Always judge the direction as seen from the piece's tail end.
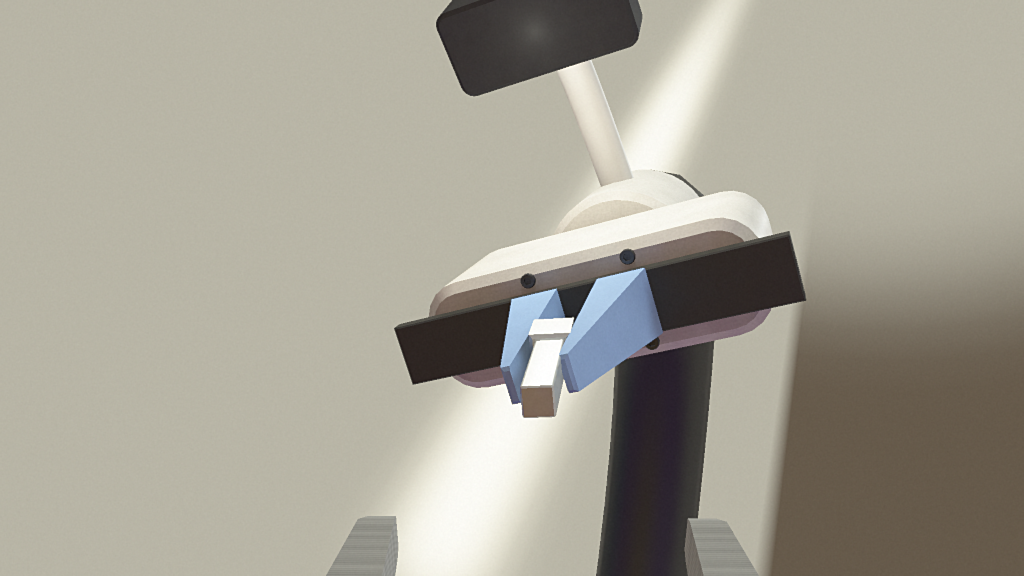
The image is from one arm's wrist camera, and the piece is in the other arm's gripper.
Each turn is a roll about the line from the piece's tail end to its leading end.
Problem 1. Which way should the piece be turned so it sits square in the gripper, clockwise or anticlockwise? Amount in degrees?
12 deg clockwise
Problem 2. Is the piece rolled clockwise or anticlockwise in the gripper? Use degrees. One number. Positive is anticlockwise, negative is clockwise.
12
